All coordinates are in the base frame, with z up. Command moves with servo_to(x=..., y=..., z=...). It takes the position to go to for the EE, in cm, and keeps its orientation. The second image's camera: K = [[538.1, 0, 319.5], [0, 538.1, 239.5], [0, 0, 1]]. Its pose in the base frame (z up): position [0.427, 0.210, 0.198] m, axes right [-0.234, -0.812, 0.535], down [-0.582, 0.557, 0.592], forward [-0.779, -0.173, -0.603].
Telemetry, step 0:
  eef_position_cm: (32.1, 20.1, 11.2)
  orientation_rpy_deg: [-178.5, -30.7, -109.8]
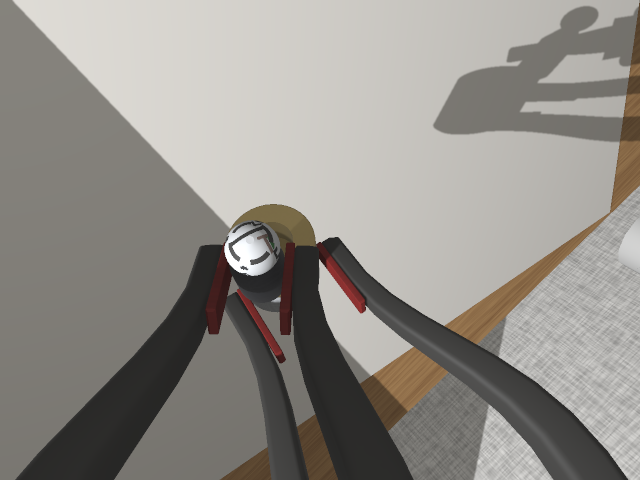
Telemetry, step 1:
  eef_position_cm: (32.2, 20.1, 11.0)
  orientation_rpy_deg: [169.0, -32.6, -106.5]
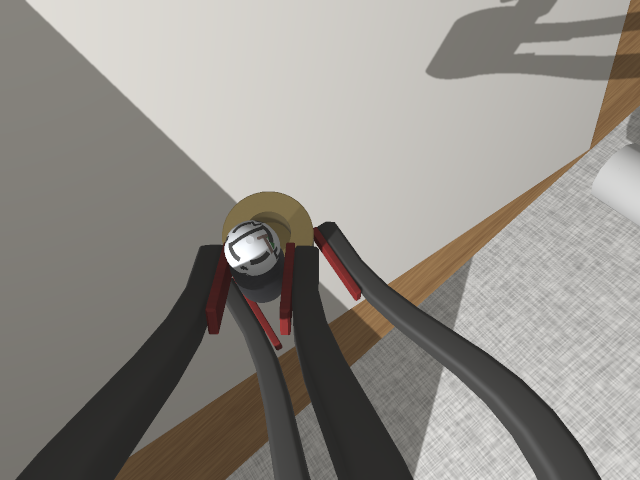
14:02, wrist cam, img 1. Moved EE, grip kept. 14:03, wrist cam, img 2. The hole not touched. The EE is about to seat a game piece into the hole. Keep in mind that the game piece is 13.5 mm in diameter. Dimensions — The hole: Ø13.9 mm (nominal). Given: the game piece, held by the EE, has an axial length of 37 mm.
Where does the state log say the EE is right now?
(32.2, 20.1, 11.0)
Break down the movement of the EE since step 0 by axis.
(0.1, 0.0, -0.2)
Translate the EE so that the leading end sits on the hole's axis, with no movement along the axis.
servo_to(x=32.7, y=19.2, z=9.9)
